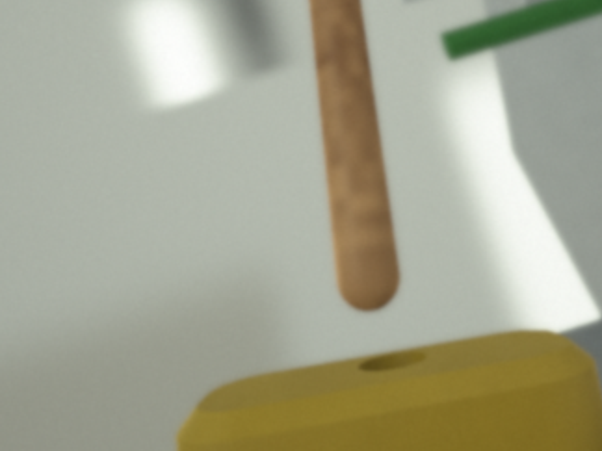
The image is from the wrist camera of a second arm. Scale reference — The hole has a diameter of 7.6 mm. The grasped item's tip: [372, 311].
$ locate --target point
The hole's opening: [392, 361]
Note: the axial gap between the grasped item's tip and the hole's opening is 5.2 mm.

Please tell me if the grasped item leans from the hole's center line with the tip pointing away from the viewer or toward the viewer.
toward
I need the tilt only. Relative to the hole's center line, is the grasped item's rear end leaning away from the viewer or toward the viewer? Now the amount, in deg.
away, 8 deg
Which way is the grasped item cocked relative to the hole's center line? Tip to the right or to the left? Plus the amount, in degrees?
left, 1 deg
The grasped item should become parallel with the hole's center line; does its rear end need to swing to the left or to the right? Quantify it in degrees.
left, 1 deg
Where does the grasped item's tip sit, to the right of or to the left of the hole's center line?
left
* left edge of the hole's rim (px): [357, 367]
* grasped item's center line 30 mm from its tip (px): [343, 67]
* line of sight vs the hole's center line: 79 deg
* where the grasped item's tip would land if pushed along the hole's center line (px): [379, 362]
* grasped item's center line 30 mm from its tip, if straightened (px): [338, 56]
